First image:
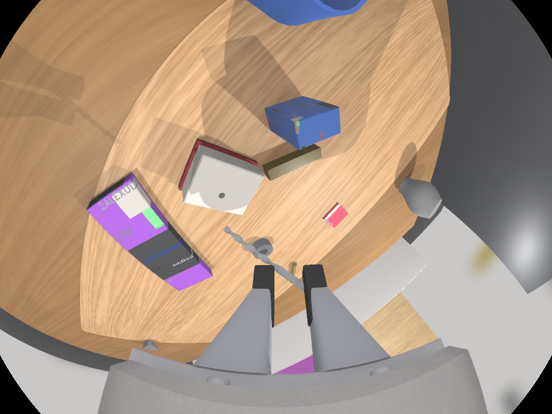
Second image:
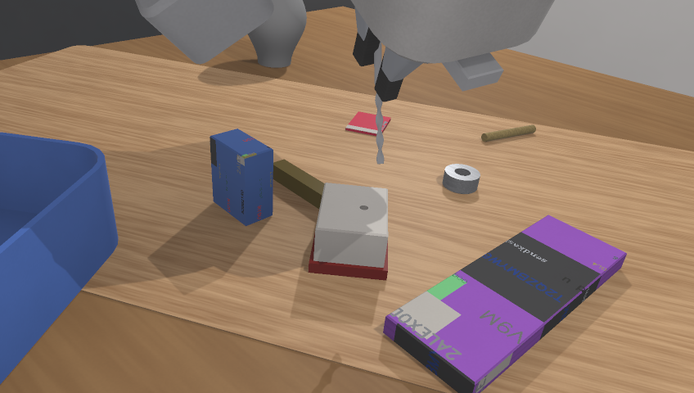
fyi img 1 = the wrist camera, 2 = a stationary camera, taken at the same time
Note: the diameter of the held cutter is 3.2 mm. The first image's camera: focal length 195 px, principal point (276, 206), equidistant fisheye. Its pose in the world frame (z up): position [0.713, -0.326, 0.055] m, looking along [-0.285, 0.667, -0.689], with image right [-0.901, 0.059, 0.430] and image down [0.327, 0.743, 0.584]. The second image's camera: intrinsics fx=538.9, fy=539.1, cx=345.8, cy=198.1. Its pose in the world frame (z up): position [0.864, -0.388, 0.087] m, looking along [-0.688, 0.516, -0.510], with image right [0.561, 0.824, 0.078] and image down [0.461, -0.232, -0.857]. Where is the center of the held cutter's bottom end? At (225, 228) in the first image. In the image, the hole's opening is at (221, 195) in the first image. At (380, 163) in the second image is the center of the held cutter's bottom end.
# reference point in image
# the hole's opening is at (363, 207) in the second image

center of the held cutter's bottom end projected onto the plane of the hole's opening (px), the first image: (215, 201)
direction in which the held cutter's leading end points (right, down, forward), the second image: [0.03, 1.00, 0.04]
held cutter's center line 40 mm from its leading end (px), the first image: (292, 278)

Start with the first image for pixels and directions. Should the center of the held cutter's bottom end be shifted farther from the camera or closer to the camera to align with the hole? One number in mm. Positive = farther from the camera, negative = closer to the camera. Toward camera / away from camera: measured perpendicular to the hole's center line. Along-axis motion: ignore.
-2.4

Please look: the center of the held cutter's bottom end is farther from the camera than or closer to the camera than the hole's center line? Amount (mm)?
farther, 2.4 mm

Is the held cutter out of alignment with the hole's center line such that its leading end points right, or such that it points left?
left

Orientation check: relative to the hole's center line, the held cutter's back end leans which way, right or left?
right
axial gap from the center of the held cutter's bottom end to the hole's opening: 23.0 mm
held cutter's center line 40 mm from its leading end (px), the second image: (378, 66)
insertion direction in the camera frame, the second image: [-0.08, 0.86, 0.51]

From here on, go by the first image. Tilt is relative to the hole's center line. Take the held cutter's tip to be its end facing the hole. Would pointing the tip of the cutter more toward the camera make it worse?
Yes

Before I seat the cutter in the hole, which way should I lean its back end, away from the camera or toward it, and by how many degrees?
Toward the camera, by 14 degrees.
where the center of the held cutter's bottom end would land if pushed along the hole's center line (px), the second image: (374, 211)
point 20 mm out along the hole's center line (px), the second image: (368, 167)
